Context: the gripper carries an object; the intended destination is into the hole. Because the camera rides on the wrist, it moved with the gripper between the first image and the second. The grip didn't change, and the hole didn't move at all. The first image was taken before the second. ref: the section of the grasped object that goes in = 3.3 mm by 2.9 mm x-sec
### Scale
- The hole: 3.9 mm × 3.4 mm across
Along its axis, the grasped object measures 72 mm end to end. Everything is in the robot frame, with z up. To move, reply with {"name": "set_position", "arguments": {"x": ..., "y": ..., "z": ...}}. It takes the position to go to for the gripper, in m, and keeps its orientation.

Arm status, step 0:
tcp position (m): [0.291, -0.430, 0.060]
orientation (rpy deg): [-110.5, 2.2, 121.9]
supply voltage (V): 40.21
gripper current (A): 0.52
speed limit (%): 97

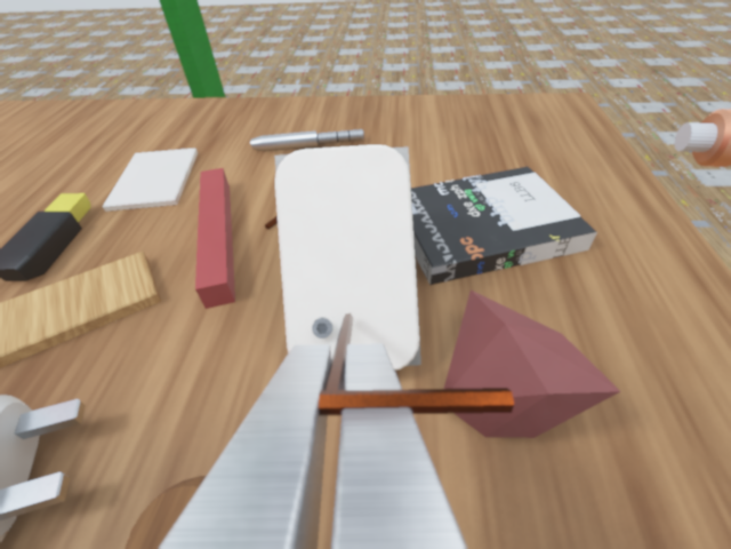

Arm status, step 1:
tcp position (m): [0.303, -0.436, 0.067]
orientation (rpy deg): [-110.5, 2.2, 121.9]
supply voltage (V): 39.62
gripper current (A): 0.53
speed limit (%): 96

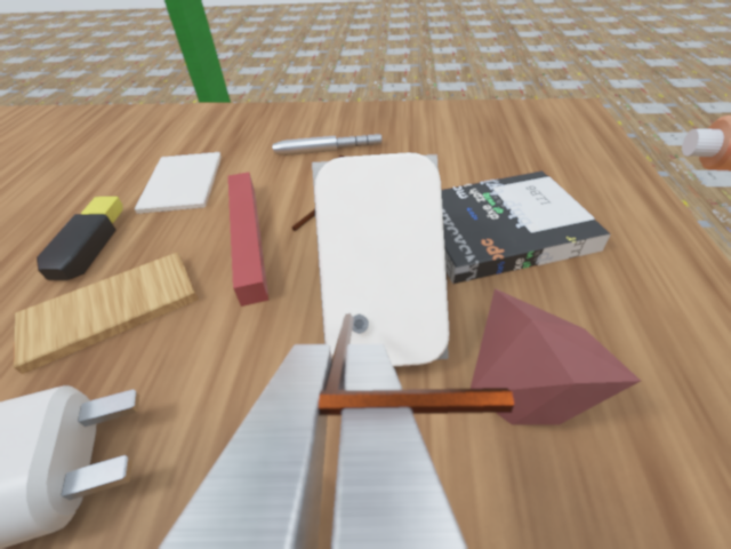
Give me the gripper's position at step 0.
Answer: [0.291, -0.430, 0.060]
